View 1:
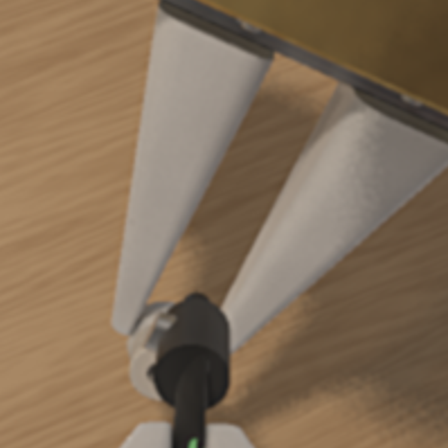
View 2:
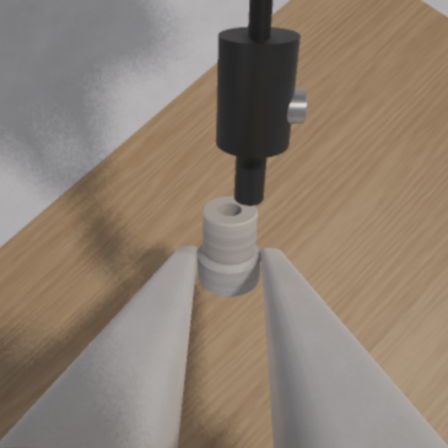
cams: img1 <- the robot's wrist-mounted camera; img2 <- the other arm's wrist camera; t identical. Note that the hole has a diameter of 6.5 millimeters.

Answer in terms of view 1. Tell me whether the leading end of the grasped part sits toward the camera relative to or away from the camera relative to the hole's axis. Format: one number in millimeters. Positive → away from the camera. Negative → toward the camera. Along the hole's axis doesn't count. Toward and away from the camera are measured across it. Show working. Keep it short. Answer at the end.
View 1: tip at [196, 304], hole at [160, 374]
View 2: tip at [248, 198], hole at [229, 209]
Let g be the gap along the axis, d the offset away from view 1's camera, and s the offset to the right in view 1
s ≈ 7.1 mm
In view 1 it looks -14.6 mm out along the axis: 0.48 g + 0.88 d - 0.03 s = -14.6
In view 2 it looks 2.2 mm out along the axis: 0.85 g + 0.49 d - 0.2 s = 2.2
Solving: g = 20.0 mm, d = -27.2 mm
Answer: -27.2
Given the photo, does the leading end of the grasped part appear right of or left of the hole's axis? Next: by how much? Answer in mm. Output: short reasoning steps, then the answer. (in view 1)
Tip at [196, 304], hole at [160, 374]
Gap along the axis ≈ 20.1 mm
Pushed straight in, it lands at [196, 267]
Its miss has a component of 30.9 px right
Scale that way ≈ 4.37 px/mm
Offset = 30.9 / 4.37 = 7.1 mm
Answer: 7.1 mm right
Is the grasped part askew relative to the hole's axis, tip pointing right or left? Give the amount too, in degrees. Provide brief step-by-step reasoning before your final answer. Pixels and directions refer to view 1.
Tip at [196, 304]
50 mm back along its center line: [188, 437]
If it were straight, that would be at [195, 437]
The difference has a component of 7.0 px left
At about 6.54 px/mm, that's 7.0 / 6.54 = 1.1 mm
Its rear end leans asin(1.1 / 50) = 1° that way, so its tip points right
Answer: 1 degree right
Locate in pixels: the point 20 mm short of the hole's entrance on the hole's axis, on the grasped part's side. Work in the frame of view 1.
[156, 418]
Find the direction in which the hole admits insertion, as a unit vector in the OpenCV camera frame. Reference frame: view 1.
[0.09, -0.42, 0.90]
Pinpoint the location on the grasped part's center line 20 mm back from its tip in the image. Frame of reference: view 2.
[254, 100]
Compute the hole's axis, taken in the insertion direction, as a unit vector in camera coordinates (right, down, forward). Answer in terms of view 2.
[0.03, 0.86, 0.51]
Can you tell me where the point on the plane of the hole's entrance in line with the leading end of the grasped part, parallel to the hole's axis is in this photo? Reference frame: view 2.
[245, 278]
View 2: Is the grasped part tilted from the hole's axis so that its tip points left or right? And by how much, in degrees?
1 degree left
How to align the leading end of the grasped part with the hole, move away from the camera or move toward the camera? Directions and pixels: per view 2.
Away
